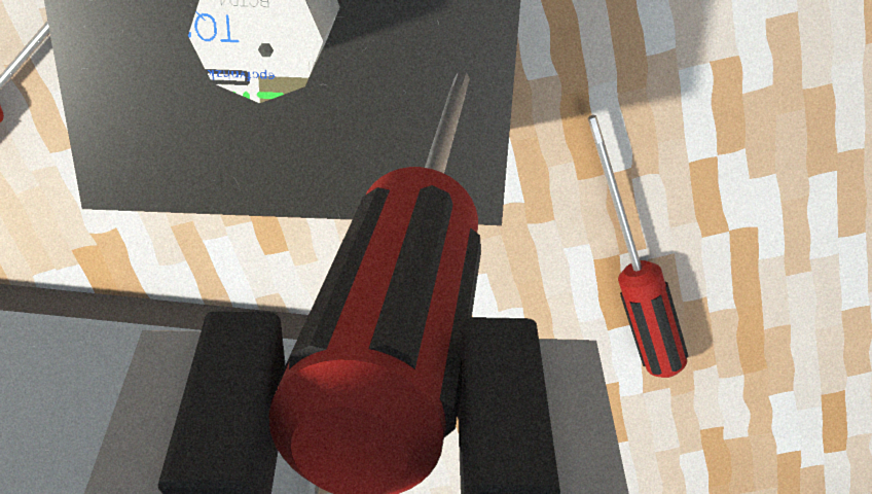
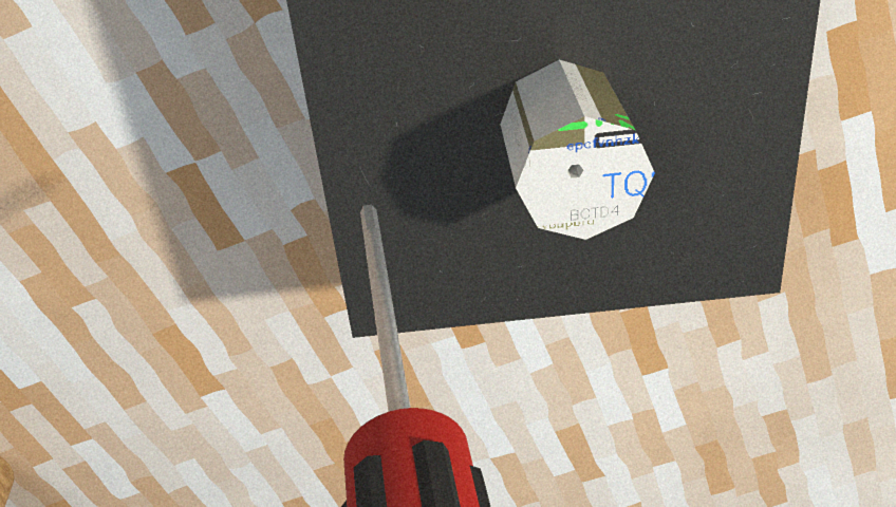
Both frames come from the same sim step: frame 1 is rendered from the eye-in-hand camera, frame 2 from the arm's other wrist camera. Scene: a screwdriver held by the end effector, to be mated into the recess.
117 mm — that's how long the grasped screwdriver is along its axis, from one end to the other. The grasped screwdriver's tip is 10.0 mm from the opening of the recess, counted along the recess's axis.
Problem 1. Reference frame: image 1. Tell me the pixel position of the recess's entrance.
(265, 50)
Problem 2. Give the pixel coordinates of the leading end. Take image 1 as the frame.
(462, 77)
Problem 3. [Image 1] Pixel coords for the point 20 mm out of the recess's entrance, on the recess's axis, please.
(247, 77)
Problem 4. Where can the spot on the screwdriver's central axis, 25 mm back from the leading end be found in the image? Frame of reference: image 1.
(450, 117)
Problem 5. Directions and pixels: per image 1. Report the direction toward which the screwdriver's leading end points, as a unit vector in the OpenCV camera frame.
[0.12, -0.47, 0.87]
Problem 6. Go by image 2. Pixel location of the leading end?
(368, 210)
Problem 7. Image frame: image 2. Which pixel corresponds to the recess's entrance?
(575, 171)
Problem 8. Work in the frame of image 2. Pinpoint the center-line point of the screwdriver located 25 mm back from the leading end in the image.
(378, 278)
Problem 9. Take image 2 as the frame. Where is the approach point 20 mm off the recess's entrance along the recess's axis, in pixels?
(593, 218)
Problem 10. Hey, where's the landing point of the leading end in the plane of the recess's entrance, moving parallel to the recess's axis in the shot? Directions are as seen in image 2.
(369, 187)
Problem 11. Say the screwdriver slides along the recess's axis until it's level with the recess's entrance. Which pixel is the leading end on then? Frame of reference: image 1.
(461, 64)
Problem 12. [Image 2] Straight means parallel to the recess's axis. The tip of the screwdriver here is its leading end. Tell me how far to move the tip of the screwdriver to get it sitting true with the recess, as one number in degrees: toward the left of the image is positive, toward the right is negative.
-6°
